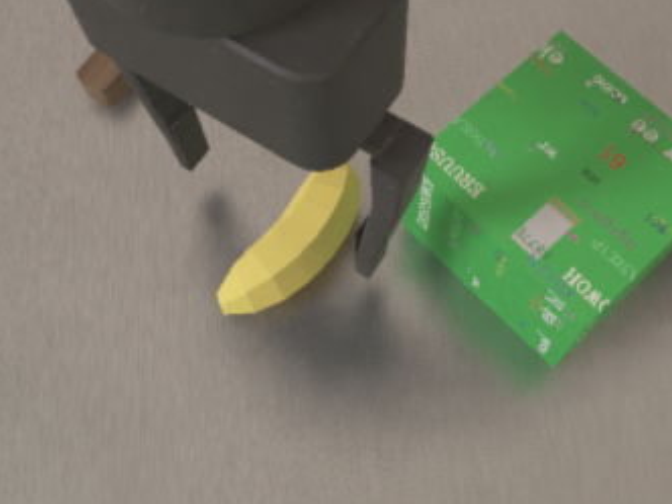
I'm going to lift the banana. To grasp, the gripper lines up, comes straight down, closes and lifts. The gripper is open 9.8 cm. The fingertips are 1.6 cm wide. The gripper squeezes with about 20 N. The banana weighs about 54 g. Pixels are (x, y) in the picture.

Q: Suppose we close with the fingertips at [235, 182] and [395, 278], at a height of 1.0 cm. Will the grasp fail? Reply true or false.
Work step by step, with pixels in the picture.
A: Way in: clear.
The fingers overlap it by 1.9 cm from their tips.
Width at the pads: 3.4 cm
Once gripped, the pads press on it head-on.
Weight: about 54 g
Center of mass: [299, 236], 1.1 cm horizontally from the middle of where it's gripped
The pads can hold that.
Answer: false
